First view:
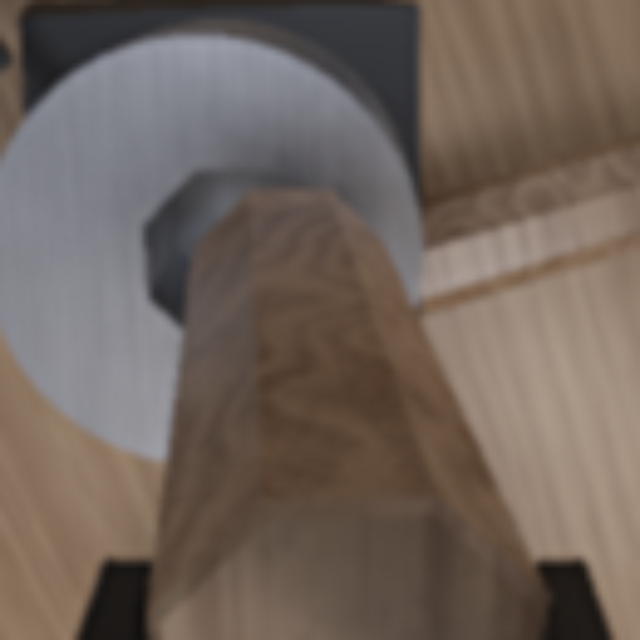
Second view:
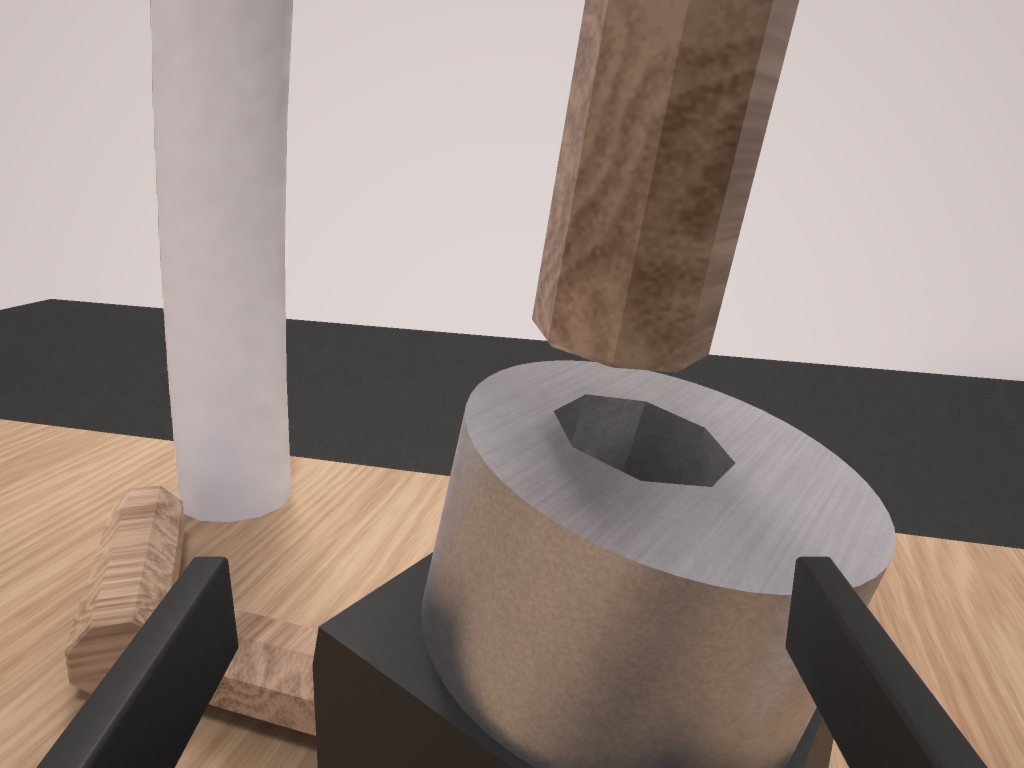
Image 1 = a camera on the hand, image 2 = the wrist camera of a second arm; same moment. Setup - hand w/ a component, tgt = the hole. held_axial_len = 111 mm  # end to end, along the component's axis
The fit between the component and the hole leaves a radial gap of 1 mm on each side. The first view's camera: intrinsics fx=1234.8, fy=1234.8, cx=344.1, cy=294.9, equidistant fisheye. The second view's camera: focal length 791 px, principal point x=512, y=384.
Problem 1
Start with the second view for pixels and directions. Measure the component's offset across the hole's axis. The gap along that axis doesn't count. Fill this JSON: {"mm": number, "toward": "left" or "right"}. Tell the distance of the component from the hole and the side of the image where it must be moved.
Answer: {"mm": 9.5, "toward": "right"}
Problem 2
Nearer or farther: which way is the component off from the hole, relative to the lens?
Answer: Farther
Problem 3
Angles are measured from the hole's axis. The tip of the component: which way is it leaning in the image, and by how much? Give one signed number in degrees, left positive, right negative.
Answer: -4.6°
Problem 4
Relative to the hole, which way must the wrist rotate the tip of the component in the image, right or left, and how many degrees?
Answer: Left, 4.6 degrees
